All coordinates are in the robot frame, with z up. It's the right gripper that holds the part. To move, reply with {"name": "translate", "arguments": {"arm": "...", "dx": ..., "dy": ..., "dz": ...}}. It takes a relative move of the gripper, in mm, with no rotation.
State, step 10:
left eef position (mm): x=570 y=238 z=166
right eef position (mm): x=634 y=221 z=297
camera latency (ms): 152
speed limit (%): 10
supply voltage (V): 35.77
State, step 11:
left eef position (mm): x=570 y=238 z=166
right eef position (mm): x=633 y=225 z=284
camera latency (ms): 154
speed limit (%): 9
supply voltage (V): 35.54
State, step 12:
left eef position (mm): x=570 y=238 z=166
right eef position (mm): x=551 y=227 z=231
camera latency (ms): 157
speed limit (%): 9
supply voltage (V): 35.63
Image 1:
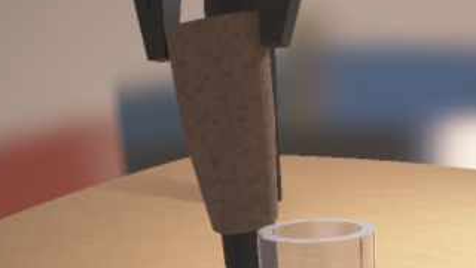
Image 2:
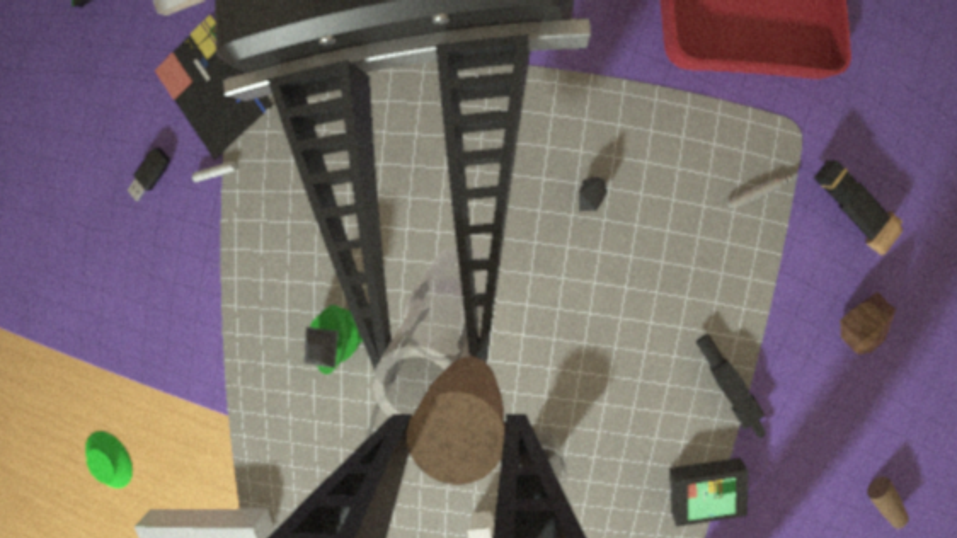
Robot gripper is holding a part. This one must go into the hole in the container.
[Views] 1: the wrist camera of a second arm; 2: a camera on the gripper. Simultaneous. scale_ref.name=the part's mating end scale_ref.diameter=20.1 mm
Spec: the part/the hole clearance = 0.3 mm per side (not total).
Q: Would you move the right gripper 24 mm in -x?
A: {"name": "translate", "arguments": {"arm": "right", "dx": -24, "dy": 0, "dz": 0}}

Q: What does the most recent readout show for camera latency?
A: 157 ms
